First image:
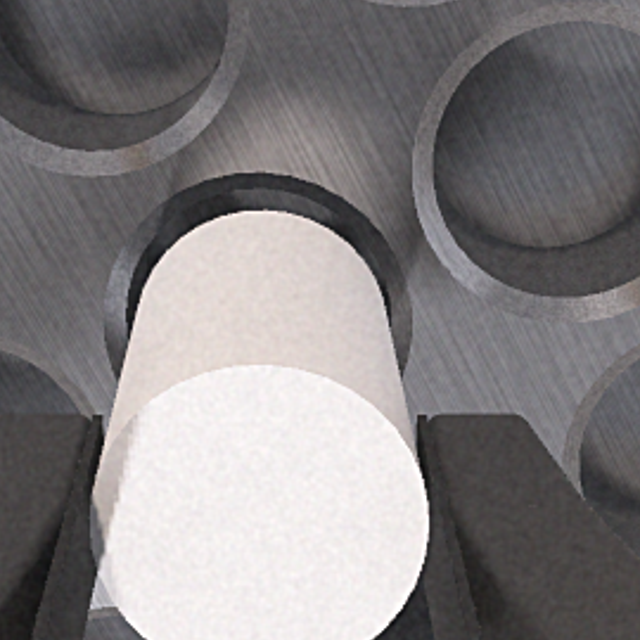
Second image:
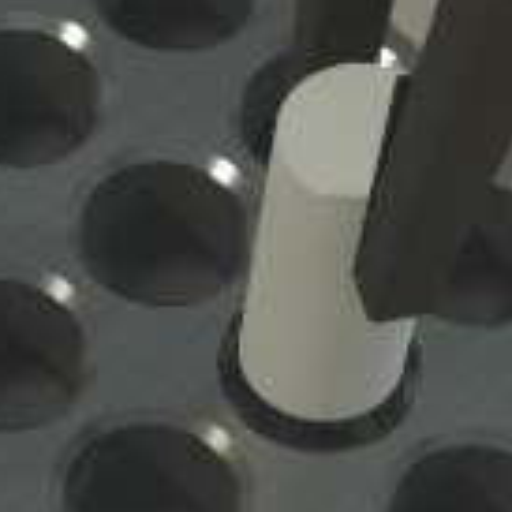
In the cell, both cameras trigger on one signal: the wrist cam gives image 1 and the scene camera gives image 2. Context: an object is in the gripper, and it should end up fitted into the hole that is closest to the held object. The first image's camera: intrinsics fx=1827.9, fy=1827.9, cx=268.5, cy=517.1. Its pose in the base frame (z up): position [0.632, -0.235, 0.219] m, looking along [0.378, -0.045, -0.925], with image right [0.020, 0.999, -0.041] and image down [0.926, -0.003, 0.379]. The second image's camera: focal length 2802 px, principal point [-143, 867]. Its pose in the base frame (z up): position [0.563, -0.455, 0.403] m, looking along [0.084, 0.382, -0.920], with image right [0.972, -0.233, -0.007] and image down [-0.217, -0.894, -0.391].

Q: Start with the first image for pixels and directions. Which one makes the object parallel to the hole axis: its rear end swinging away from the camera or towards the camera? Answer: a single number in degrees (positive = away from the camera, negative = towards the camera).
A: +1
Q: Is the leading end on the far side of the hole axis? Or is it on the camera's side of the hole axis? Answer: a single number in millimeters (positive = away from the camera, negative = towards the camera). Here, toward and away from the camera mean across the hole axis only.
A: -0.1
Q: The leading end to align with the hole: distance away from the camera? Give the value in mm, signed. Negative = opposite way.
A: +0.1
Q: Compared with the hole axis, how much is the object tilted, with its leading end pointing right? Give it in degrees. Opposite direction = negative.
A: -2
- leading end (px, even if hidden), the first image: [261, 332]
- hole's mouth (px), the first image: [257, 326]
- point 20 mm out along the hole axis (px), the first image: [246, 390]
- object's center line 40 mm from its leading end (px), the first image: [259, 478]
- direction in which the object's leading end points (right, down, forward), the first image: [0.00, -0.38, 0.93]
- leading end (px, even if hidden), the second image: [320, 356]
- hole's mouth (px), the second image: [319, 366]
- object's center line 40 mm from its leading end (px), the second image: [358, 182]
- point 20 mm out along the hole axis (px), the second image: [339, 288]
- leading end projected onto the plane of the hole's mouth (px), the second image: [318, 363]
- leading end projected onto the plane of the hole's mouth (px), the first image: [262, 326]
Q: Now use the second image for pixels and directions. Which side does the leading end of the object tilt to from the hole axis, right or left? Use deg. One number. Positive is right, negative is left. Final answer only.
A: +1
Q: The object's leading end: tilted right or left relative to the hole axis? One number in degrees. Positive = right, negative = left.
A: +1
